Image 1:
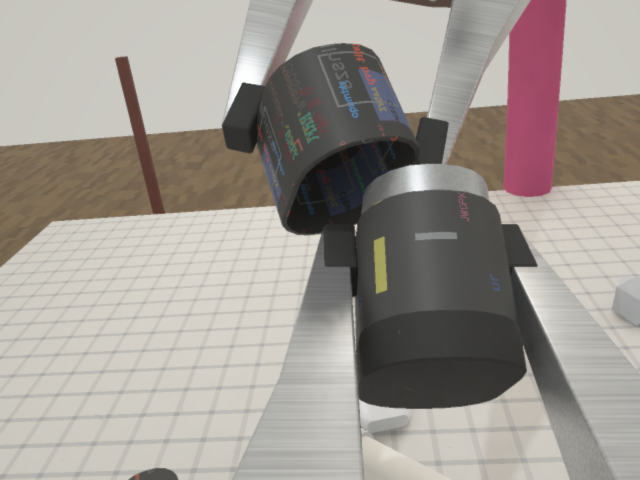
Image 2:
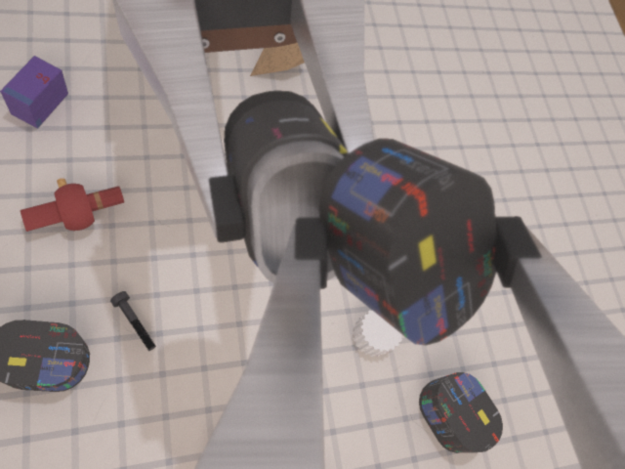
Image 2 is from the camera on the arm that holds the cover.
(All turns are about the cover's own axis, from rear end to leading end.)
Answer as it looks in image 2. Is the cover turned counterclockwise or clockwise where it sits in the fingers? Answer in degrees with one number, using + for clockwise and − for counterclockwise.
-16
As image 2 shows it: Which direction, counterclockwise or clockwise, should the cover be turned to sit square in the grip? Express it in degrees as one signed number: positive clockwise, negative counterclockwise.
16
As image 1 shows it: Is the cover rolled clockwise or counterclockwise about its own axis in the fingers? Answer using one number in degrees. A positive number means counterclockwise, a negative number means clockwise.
-16
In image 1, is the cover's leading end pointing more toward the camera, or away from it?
Toward
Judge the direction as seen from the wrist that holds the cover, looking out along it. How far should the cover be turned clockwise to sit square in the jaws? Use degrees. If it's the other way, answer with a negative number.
16
